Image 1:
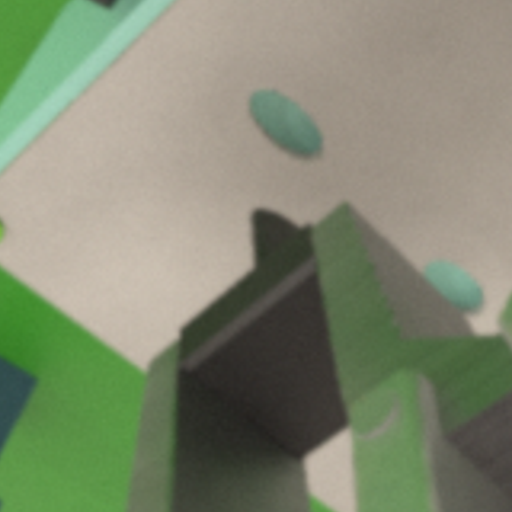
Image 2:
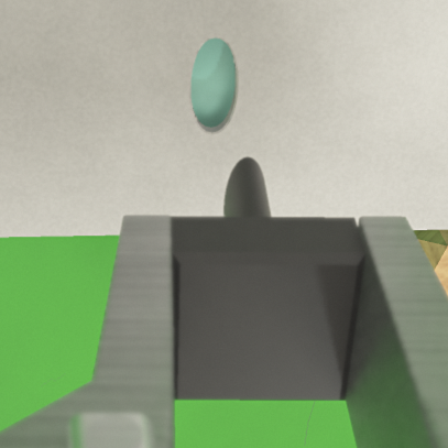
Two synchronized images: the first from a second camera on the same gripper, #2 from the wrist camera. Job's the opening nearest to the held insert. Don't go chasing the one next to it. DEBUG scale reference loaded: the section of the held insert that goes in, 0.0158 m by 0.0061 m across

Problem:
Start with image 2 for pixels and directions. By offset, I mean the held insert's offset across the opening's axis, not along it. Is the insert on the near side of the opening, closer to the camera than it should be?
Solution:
No
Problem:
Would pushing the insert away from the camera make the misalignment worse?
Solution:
Yes
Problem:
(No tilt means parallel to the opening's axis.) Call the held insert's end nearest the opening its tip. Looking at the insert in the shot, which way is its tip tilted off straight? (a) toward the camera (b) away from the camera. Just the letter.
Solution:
a
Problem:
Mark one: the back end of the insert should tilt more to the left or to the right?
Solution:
right
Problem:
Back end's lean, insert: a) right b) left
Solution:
b
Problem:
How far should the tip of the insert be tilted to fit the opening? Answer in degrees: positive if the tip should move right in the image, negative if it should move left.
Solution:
-3°
